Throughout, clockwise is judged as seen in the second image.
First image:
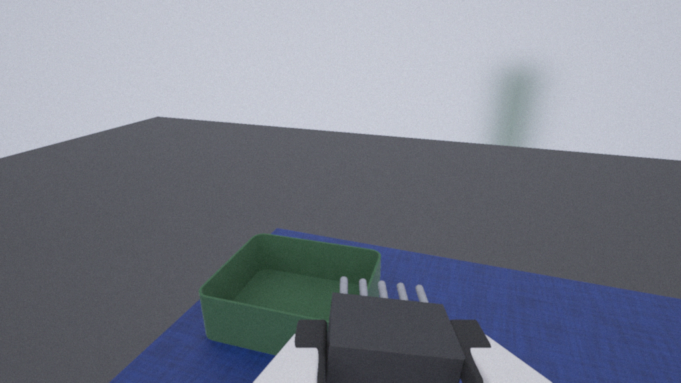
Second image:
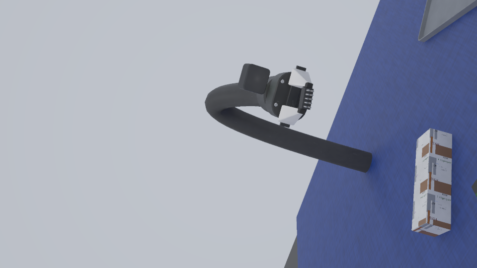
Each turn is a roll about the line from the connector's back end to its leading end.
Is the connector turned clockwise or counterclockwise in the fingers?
counterclockwise
